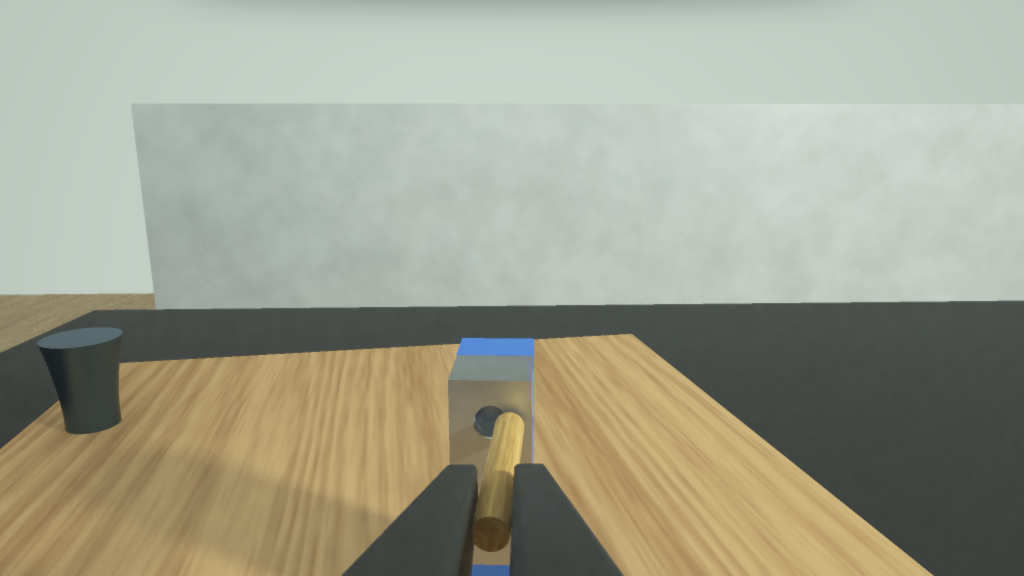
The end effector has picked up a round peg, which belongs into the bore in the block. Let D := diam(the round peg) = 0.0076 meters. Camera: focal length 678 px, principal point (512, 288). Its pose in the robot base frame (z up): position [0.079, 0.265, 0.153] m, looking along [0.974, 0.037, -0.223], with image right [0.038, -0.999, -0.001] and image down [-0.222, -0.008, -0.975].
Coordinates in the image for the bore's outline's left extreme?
(473, 420)

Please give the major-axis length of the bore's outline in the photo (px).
33 px

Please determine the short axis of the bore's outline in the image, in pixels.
30 px

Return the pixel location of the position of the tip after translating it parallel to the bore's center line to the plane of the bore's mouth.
(509, 423)

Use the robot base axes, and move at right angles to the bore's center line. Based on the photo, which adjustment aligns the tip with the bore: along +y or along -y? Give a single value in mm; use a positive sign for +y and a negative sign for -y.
5.2

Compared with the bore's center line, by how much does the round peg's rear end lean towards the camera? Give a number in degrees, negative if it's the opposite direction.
-1

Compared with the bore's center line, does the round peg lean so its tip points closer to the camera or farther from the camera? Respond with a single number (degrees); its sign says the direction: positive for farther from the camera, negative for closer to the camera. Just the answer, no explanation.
-1

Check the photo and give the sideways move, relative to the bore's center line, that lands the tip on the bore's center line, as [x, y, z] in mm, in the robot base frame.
[0.0, 5.2, 0.1]

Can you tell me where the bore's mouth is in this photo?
(490, 422)

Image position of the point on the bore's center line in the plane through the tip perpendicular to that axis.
(489, 425)

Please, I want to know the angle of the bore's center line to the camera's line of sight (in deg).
24°

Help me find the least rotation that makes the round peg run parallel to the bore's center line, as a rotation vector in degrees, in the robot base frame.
[0, 0, 2]

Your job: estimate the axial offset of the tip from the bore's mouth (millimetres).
1.8 mm

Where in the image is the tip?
(509, 425)

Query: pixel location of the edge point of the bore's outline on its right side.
(506, 424)

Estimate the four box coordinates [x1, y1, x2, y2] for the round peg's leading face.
[495, 412, 524, 439]

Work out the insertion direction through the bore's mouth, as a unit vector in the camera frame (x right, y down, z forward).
[0.04, -0.22, 0.97]

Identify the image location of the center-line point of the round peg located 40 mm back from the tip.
(494, 510)

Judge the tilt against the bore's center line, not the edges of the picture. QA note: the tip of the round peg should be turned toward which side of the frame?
Left
